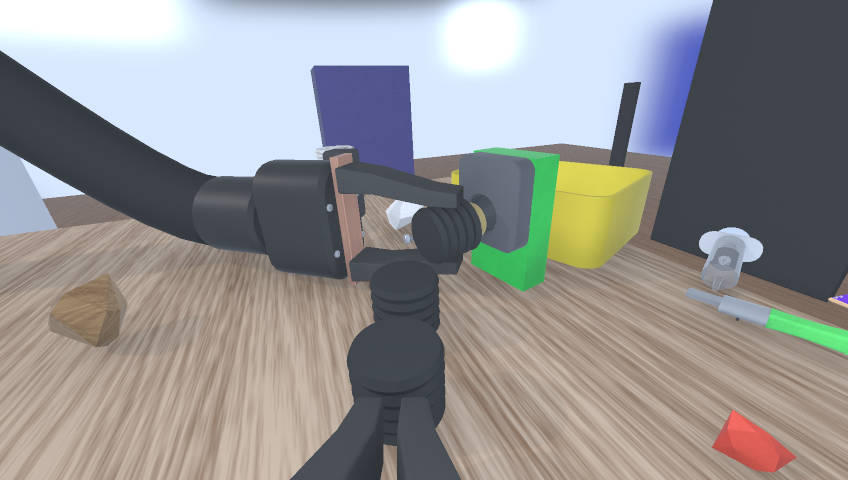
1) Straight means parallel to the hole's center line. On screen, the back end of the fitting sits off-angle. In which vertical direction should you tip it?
Up
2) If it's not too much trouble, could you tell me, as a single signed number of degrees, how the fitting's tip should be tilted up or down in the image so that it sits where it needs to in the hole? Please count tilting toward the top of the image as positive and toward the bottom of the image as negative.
-3°
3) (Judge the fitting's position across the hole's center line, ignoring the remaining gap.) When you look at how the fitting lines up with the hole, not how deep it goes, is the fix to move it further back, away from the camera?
No
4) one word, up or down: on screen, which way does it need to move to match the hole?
up
